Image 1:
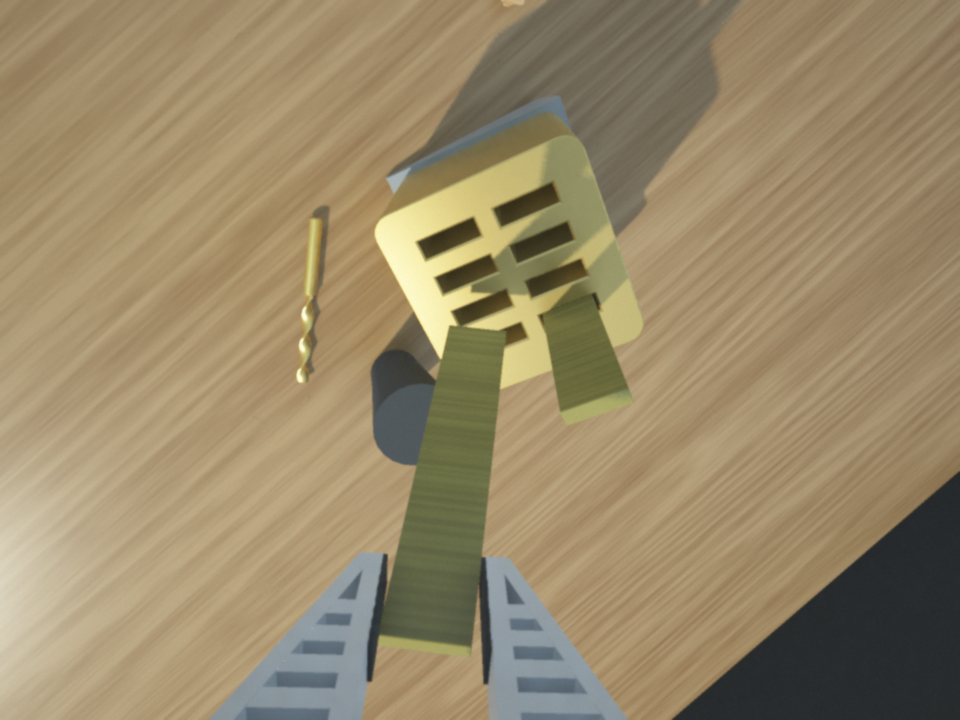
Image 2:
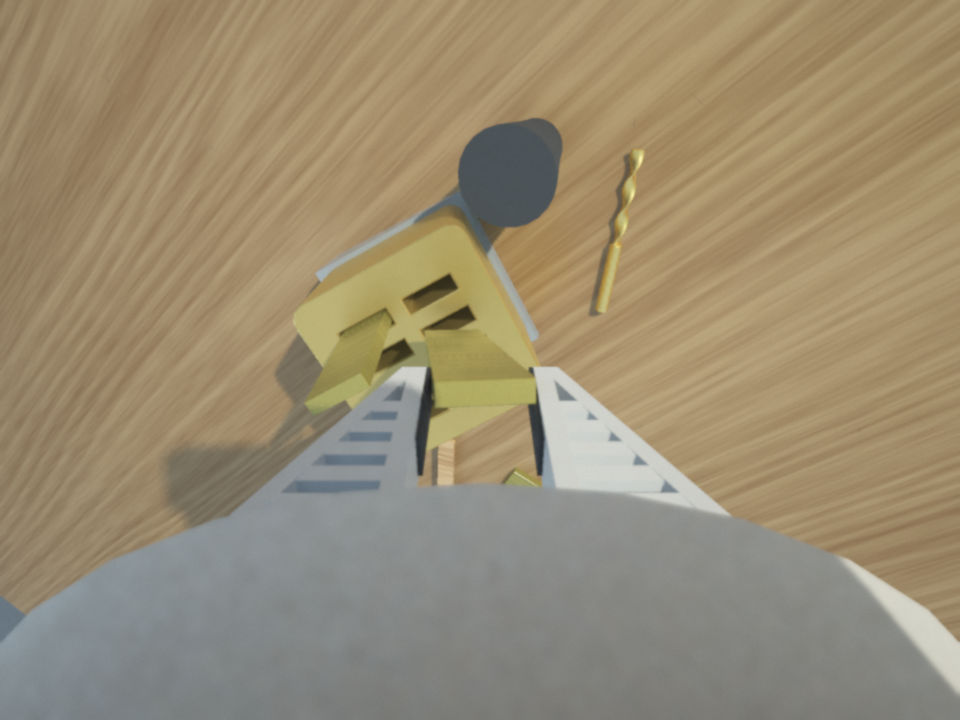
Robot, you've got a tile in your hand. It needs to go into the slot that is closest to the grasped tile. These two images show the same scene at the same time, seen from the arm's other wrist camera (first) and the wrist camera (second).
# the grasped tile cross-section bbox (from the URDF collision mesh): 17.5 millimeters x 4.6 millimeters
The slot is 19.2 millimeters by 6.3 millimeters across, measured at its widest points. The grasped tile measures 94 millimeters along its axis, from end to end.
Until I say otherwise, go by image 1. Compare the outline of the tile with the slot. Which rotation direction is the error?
Clockwise
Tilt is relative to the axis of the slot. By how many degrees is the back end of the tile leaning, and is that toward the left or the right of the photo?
4°, toward the left.
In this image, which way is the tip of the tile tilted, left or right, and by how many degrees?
Right, 4 degrees
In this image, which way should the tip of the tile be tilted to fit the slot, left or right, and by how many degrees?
Left, 4 degrees
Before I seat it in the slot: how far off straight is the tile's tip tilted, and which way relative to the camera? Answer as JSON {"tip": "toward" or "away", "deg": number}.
{"tip": "toward", "deg": 12}
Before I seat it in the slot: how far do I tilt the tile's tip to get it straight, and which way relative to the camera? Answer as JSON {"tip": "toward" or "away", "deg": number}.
{"tip": "away", "deg": 12}
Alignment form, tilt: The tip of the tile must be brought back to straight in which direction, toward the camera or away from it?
The tip must be brought back 12° away from the camera.
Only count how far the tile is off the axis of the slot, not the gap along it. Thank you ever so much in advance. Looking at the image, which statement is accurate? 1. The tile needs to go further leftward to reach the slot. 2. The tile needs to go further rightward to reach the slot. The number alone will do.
2
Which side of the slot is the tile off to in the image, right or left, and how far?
Left, 1.4 mm
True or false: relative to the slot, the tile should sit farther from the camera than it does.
False
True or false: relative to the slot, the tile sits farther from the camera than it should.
True
